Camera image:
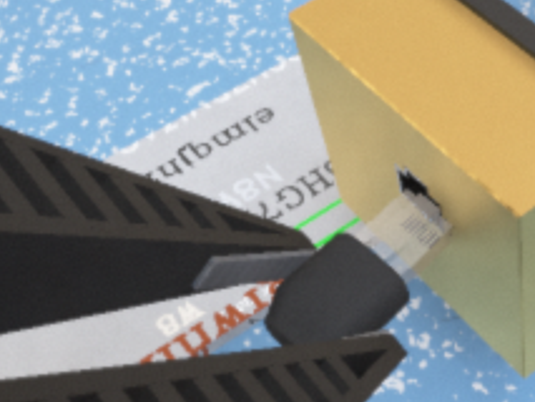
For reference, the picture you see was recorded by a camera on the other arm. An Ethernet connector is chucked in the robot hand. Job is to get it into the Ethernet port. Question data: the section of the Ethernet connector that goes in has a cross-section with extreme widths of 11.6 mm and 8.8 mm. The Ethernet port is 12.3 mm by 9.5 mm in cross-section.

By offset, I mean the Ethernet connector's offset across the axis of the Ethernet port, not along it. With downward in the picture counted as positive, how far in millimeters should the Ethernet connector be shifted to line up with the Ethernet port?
-3.7 mm
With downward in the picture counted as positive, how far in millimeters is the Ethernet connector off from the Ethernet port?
+3.7 mm
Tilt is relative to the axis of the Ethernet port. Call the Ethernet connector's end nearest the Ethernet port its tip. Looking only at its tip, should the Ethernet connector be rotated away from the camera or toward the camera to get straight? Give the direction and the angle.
Toward the camera, 5°
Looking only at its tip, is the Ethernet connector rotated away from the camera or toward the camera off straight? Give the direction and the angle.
Away from the camera, 5°
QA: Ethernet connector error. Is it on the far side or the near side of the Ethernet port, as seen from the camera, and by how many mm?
Near side, 2.3 mm
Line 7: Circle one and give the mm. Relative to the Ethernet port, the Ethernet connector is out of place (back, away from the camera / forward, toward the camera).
Forward, toward the camera, 2.3 mm
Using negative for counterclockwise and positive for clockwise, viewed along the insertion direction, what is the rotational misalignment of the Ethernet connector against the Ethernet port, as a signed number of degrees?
+12°
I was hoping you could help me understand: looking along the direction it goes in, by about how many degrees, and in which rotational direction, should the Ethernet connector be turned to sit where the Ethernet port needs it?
12° counterclockwise
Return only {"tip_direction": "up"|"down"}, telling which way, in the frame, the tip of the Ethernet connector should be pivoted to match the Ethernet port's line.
{"tip_direction": "down"}
